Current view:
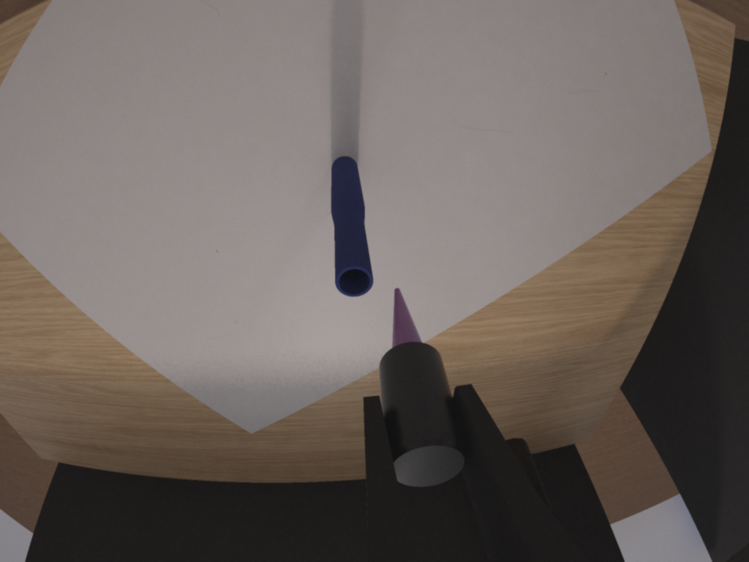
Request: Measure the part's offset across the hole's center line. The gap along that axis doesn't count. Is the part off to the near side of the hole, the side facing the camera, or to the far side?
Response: far
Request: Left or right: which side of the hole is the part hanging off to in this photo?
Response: right
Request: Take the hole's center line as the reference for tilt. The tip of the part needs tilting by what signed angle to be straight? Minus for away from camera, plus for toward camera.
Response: +7°
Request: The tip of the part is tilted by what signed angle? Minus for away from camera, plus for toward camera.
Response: -7°
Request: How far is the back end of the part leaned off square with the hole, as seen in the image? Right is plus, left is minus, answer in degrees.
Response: -2°
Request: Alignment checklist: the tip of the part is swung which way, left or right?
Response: right
